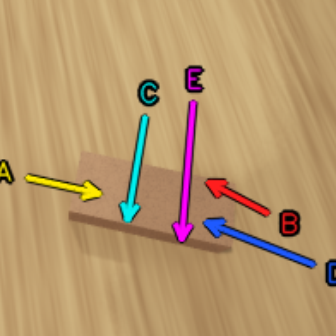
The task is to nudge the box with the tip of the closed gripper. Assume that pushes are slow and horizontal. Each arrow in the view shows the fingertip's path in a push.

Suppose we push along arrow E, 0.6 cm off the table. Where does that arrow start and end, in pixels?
From (193, 103) to (181, 239)

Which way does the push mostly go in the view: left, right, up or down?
down

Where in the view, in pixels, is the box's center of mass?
(149, 202)

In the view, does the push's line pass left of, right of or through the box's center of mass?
Right of it

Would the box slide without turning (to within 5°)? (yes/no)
no
